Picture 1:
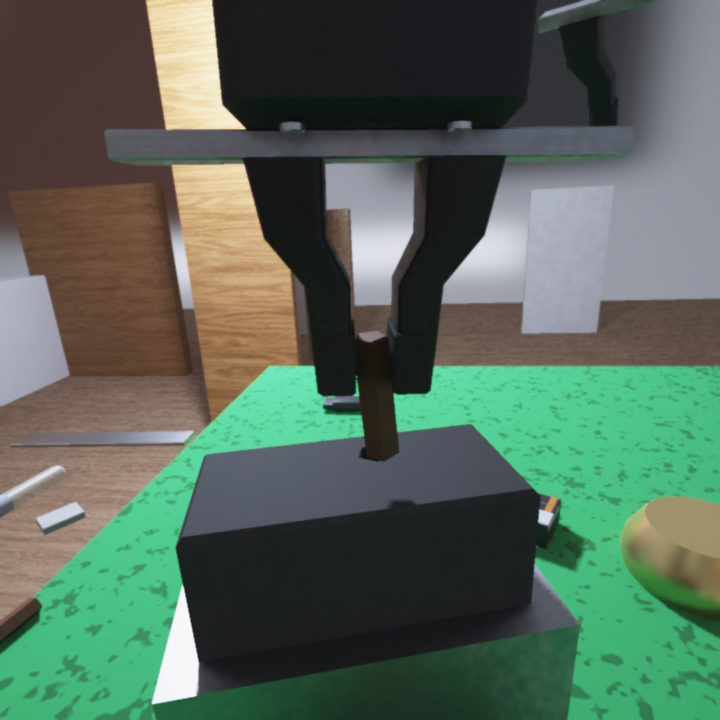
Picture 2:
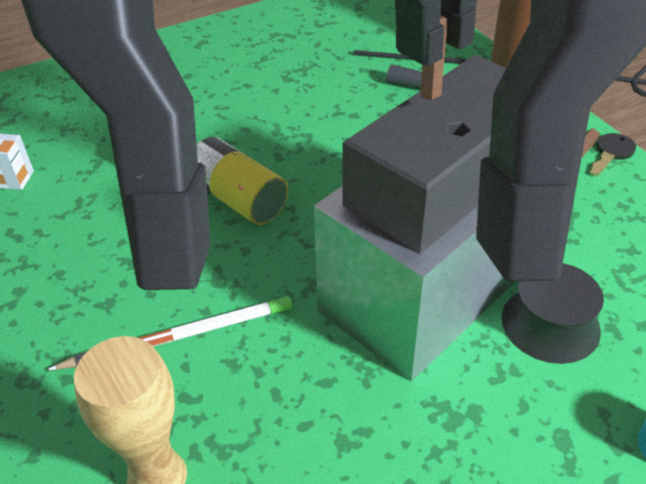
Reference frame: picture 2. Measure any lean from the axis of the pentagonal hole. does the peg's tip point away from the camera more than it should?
no

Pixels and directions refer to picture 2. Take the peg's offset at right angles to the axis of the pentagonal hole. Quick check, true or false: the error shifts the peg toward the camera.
False

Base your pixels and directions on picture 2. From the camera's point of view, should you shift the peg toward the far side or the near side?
The near side

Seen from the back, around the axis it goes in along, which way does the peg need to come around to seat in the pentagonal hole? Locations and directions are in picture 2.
Counterclockwise

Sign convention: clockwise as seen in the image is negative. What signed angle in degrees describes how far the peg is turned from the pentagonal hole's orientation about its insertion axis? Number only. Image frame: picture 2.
-7.3

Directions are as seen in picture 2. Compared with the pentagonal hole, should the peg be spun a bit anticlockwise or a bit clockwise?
anticlockwise

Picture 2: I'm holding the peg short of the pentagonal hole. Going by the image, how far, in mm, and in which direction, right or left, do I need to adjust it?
14.2 mm, right

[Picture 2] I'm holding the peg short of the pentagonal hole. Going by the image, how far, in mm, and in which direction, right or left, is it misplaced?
14.2 mm, left
